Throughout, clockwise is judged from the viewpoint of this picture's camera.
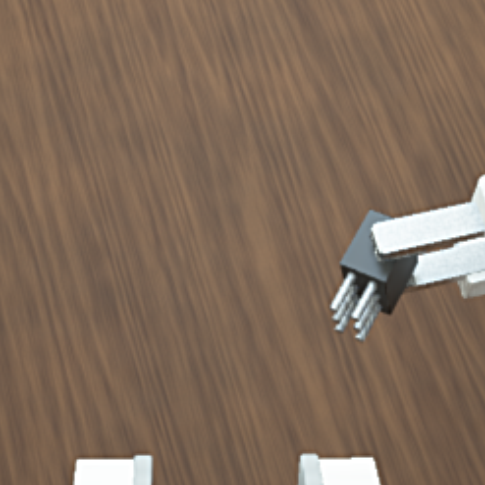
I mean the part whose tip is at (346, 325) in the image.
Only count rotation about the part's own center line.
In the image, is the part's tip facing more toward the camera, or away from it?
Toward
